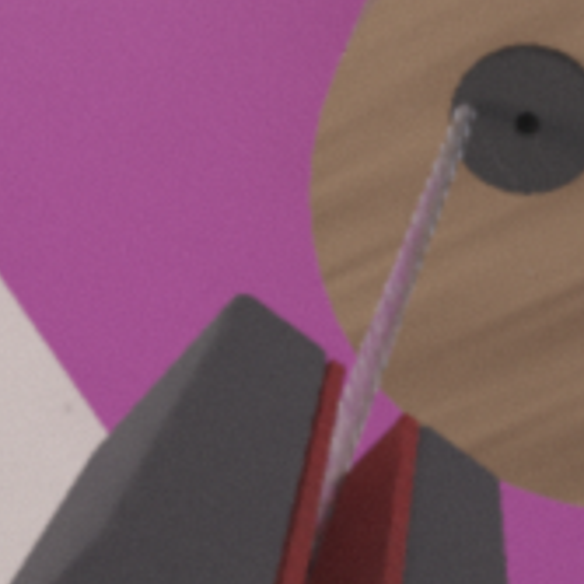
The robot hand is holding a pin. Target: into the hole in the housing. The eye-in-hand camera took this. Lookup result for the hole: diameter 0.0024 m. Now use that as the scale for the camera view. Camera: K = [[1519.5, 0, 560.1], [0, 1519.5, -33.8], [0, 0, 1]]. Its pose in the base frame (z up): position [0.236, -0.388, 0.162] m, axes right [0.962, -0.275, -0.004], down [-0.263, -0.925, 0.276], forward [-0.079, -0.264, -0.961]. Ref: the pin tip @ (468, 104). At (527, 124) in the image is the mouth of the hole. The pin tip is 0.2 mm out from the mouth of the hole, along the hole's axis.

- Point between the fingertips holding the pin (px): (297, 471)
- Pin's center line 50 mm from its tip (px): (369, 368)
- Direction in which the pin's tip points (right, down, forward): [0.07, -0.25, 0.96]
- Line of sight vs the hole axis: 22°
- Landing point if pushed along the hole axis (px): (468, 104)
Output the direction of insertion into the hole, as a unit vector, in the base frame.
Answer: [0.00, 0.00, -1.00]
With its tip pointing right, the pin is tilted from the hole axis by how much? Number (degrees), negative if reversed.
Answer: 4
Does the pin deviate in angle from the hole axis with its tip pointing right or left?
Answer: Right
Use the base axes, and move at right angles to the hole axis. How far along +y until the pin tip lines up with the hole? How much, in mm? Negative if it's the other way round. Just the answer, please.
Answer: -3.6
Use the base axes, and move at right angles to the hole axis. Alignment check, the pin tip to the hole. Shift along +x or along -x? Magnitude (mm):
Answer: +x, 4.8 mm
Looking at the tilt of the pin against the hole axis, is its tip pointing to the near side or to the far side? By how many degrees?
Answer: Far side, 1°
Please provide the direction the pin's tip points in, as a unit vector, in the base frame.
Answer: [0.06, -0.04, -1.00]
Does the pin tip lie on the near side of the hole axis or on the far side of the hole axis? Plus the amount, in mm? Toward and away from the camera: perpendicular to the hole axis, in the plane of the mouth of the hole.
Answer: Near side, 1.4 mm
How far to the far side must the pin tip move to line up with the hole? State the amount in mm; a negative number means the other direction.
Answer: 1.4
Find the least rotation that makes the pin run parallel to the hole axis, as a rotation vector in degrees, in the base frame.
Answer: [2, 3, 0]
